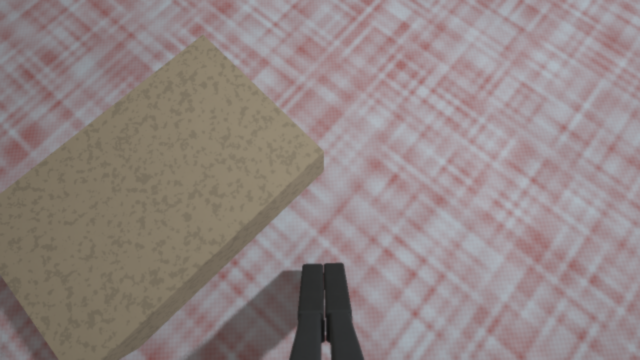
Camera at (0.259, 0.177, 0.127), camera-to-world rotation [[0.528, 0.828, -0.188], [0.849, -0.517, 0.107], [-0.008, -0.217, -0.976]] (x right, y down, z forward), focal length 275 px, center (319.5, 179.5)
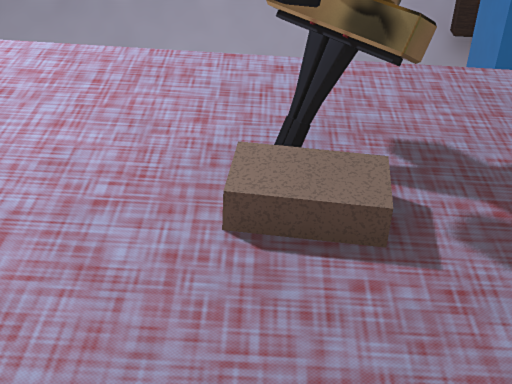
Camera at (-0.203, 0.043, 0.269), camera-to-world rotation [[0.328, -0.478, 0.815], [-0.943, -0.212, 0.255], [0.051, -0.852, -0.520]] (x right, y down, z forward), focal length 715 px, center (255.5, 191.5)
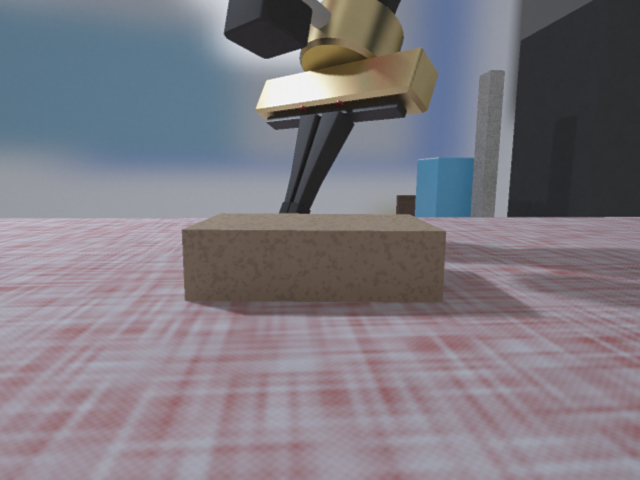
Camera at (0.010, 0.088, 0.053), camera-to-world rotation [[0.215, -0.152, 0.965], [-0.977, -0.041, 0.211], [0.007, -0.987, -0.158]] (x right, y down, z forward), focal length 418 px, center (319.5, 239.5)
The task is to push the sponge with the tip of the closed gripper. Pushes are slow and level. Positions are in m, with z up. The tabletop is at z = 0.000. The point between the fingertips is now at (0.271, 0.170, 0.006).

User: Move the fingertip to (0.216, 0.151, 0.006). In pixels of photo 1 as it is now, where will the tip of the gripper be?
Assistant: (221, 188)

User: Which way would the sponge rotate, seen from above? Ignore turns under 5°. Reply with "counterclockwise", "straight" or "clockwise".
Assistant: counterclockwise

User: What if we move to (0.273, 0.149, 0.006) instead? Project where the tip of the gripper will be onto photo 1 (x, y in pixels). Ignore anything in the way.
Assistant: (282, 308)

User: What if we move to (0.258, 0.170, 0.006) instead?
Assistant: (306, 248)
